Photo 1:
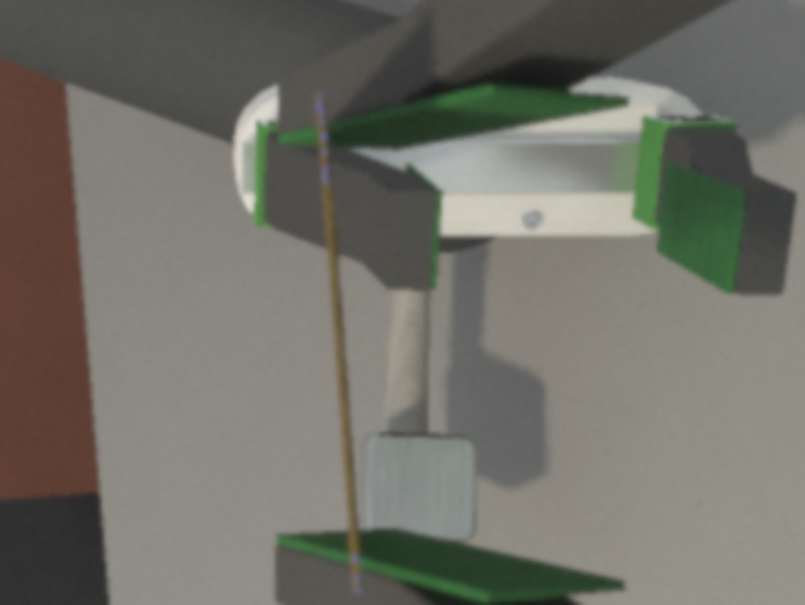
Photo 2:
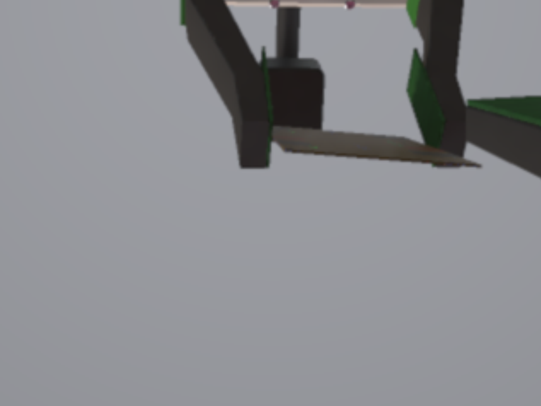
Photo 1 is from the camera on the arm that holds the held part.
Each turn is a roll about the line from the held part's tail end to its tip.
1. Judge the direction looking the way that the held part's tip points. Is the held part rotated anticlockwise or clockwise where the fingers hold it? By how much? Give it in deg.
Anticlockwise, 4.6°
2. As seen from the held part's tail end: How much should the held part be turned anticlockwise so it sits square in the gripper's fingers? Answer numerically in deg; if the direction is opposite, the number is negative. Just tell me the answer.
-4.6
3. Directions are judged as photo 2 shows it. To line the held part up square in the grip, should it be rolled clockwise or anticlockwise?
Anticlockwise
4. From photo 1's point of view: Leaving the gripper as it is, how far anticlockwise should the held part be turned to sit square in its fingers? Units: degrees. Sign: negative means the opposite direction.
-4.6
